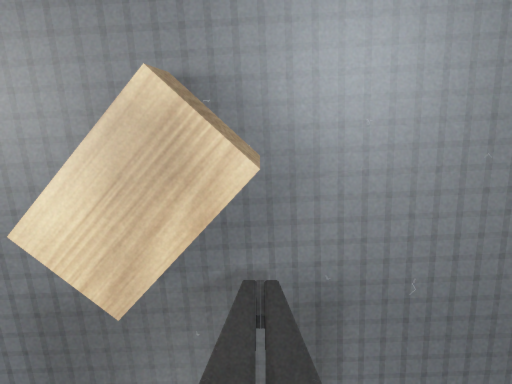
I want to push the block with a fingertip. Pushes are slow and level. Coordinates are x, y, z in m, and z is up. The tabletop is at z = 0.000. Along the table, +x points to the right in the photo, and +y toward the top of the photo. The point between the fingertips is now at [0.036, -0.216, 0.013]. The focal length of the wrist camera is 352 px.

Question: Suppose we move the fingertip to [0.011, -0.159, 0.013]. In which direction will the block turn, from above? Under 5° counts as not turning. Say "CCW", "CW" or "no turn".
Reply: CCW

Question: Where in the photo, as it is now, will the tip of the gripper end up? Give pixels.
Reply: [197, 151]

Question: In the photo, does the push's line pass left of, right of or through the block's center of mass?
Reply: Right of it
